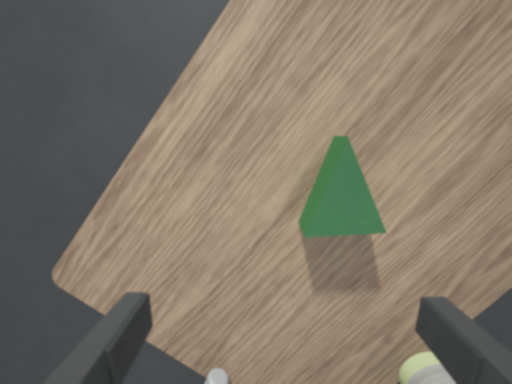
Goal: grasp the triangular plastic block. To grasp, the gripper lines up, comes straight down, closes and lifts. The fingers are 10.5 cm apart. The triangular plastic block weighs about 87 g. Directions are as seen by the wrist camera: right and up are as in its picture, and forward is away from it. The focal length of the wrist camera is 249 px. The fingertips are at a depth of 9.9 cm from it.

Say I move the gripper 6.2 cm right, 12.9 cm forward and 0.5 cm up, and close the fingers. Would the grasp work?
No

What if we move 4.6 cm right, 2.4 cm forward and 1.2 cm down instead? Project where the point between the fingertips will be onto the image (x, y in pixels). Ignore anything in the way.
[371, 313]

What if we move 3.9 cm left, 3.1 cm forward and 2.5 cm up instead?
[202, 235]

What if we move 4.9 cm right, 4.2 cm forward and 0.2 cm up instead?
[362, 272]

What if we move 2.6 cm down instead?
[283, 375]

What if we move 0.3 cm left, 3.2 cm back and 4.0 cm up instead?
[284, 219]

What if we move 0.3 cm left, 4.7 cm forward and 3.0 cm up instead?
[269, 222]

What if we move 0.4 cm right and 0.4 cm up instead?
[293, 302]

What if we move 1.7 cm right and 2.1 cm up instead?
[325, 258]
